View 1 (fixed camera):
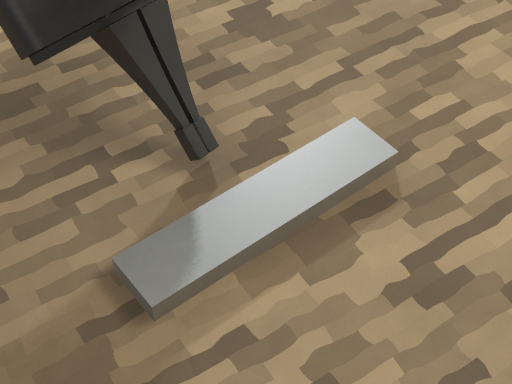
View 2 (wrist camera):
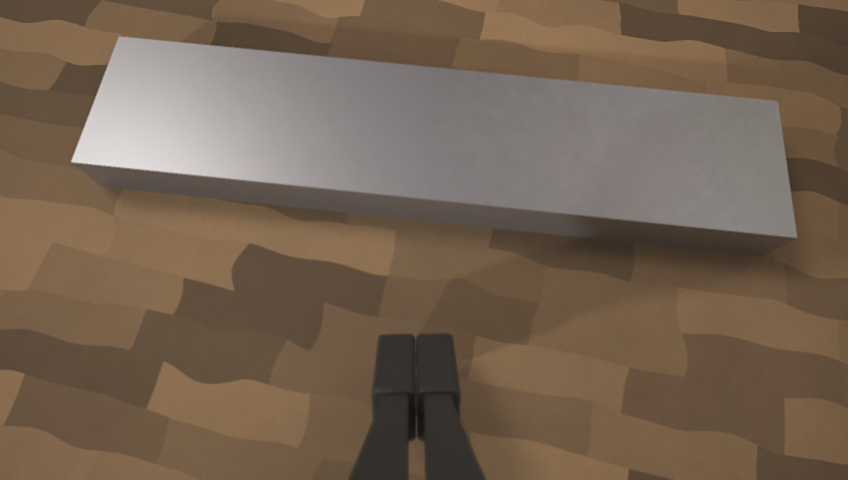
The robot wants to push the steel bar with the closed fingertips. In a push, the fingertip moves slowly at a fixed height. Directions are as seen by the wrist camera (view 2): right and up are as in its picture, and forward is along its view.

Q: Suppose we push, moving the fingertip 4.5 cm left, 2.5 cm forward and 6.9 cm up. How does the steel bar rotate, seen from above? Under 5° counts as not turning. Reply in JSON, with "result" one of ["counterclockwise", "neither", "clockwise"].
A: {"result": "clockwise"}

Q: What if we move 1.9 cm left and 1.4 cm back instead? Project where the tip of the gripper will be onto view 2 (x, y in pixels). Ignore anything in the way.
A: (322, 371)
